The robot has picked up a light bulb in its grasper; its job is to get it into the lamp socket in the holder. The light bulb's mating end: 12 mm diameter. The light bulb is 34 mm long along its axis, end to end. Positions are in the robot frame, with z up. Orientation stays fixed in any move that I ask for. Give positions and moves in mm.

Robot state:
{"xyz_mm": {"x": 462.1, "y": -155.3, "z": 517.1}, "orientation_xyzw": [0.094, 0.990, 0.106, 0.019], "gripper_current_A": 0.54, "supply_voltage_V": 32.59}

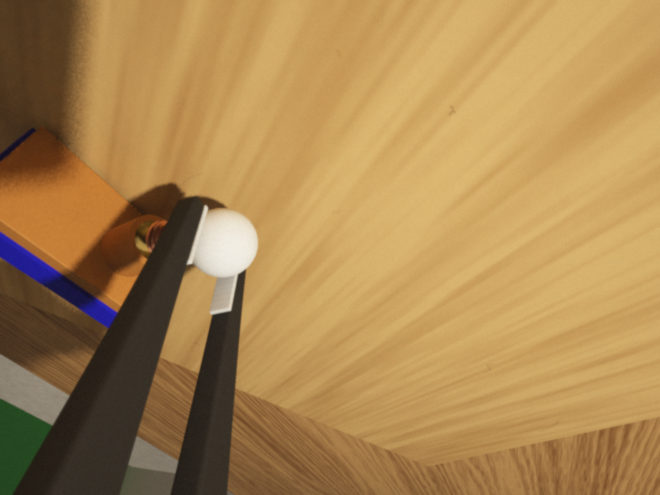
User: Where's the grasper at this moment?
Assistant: {"x": 462.1, "y": -155.3, "z": 517.1}
